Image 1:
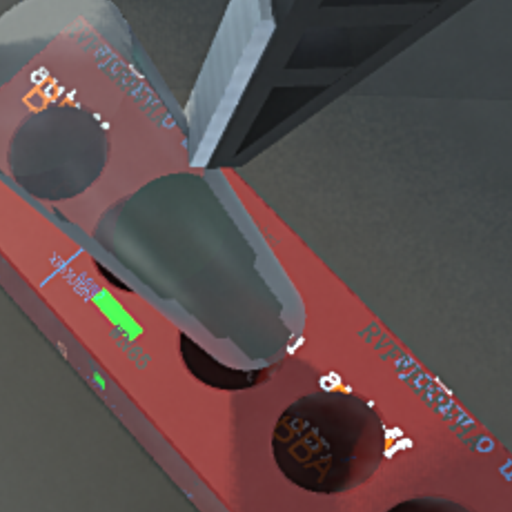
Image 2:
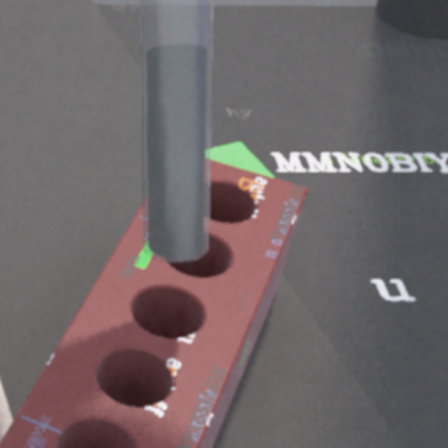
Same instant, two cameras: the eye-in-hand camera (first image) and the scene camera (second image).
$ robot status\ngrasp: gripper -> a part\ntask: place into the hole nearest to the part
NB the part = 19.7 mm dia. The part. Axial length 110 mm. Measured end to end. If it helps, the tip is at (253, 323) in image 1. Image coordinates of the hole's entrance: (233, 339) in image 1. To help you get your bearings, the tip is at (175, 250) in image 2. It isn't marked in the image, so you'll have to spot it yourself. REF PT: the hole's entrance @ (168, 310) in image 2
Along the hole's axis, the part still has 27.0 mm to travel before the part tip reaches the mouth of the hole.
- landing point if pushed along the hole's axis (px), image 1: (233, 348)
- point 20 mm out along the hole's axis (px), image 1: (247, 320)
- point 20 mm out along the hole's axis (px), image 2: (178, 265)

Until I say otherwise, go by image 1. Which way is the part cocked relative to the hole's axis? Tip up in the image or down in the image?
down

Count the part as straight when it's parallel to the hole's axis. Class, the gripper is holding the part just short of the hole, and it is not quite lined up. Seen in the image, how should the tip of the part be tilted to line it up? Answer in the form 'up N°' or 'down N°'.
up 2.5°
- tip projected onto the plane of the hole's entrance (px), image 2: (162, 312)
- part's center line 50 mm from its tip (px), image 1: (189, 251)

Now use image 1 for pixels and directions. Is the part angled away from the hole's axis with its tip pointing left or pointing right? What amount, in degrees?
right, 19.5 degrees
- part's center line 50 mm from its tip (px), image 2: (176, 90)

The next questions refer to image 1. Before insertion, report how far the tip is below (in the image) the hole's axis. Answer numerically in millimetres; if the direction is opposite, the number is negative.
2.1

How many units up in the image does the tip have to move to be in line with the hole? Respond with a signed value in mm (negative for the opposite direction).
2.1
